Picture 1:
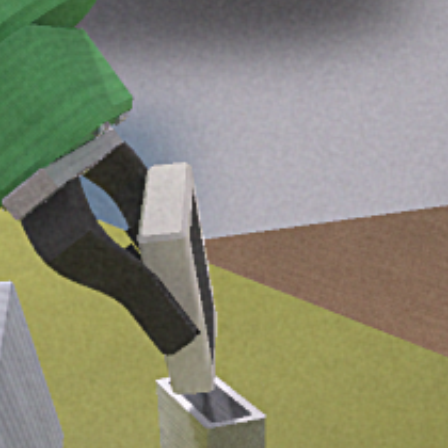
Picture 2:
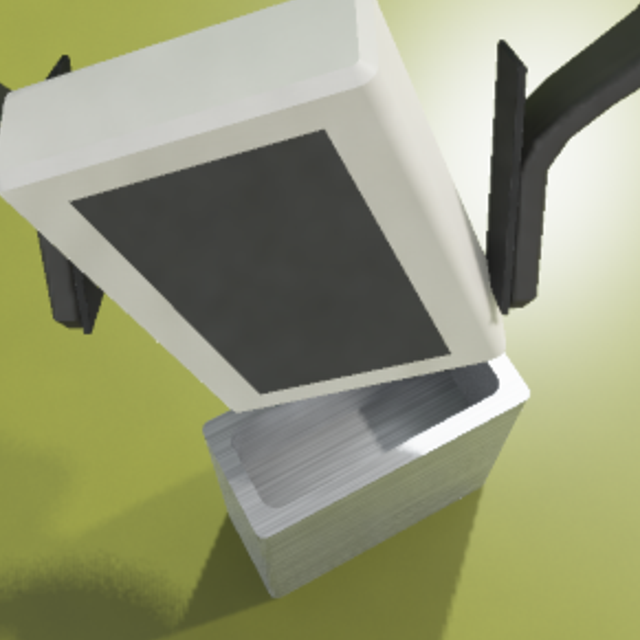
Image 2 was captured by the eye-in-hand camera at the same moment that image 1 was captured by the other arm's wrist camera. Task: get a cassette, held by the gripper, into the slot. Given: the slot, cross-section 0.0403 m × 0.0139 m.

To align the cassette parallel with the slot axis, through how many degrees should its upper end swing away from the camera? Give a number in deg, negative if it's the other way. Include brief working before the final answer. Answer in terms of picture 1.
If it were straight, the cassette would be seen about 71° from end-on
It's seen about 51° from end-on
Its upper end leans 71 - 51 = 20° closer to the camera, so its lower end points farther from the camera
=> 20

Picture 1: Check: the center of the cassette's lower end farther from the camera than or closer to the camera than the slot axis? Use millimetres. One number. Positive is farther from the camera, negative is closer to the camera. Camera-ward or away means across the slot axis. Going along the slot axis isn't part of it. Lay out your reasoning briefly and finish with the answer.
Picture 1: lower end at (195, 354), slot at (208, 397)
Picture 2: lower end at (362, 349), slot at (367, 410)
Let g be the gap along the axis, d the offset away from picture 1's camera, and s the offset to the right in picture 1
s ≈ -3.3 mm
In picture 1 it looks 13.8 mm out along the axis: 0.93 g + 0.37 d = 13.8
In picture 2 it looks -1.6 mm across the axis (right is positive): 0.97 d + 0.25 s = -1.6
Solving: g = 15.2 mm, d = -0.8 mm
=> -0.8

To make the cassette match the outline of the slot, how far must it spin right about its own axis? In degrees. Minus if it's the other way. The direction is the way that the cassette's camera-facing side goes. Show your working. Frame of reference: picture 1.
Across its lower end, its midline runs from (179, 355) to (212, 352)
Matched to the slot, that would run from (181, 359) to (210, 348)
So it's rolled about 26° left
=> 26

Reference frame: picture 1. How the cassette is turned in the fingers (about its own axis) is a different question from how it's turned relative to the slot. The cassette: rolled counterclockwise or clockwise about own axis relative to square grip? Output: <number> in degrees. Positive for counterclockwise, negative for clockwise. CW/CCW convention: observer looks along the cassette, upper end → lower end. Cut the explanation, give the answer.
-1

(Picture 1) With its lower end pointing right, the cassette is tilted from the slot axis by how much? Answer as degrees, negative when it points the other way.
7

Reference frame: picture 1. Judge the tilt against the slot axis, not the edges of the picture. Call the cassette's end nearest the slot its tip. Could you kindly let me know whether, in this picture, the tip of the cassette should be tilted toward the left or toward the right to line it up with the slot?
The tip should be tilted toward the left.

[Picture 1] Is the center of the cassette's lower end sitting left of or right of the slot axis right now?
Left

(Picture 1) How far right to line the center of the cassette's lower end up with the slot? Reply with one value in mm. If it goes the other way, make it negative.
3.3
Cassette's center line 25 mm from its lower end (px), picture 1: (183, 288)
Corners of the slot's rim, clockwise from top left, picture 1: (166, 381), (204, 374), (254, 415), (212, 423)
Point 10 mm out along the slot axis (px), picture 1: (206, 368)
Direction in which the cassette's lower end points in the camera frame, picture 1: [0.12, 0.71, 0.70]
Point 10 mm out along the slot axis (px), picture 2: (370, 384)
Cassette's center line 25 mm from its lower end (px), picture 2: (293, 252)
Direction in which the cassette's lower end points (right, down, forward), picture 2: [0.34, 0.46, 0.82]
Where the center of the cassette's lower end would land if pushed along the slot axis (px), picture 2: (359, 390)
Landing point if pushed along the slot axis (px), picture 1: (197, 398)
